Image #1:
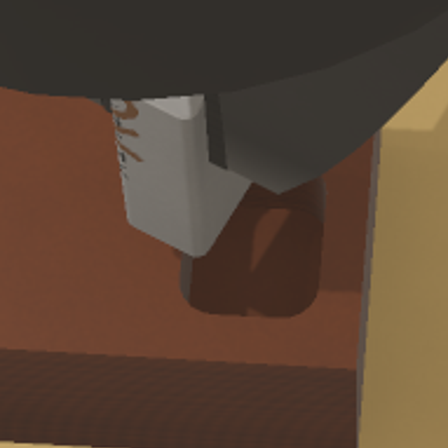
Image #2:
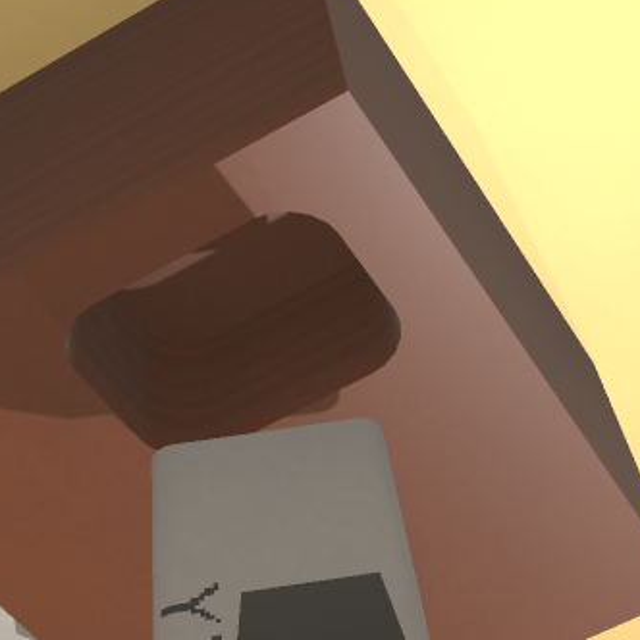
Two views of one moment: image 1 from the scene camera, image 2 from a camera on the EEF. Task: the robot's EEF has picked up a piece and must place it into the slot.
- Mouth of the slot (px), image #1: (253, 236)
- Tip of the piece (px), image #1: (195, 190)
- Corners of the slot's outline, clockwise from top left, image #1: (192, 154), (329, 161), (316, 320), (175, 312)
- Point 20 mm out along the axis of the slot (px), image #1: (245, 148)
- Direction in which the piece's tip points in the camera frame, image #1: [0.00, 0.33, 0.94]
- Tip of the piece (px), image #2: (273, 487)
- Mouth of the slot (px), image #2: (235, 340)
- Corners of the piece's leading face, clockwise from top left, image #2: (148, 445), (380, 412), (391, 527), (171, 559)
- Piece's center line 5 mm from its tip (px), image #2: (280, 546)
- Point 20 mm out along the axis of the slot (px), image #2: (255, 582)
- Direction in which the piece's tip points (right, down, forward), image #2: [-0.08, -0.46, 0.88]
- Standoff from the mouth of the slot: 7 mm
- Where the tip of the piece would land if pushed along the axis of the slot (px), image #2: (264, 407)
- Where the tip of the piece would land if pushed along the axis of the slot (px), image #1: (199, 221)

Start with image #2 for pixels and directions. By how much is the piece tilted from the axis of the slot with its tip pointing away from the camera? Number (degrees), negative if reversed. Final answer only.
+2

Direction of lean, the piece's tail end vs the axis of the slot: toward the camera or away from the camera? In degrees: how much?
2 degrees toward

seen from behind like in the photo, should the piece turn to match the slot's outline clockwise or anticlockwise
anticlockwise

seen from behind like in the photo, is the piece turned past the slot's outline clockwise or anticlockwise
clockwise

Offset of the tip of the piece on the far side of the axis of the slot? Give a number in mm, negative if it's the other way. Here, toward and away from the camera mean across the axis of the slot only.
+6

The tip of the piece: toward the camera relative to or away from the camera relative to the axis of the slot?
Away

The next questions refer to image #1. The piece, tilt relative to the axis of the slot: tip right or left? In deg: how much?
1 degree left
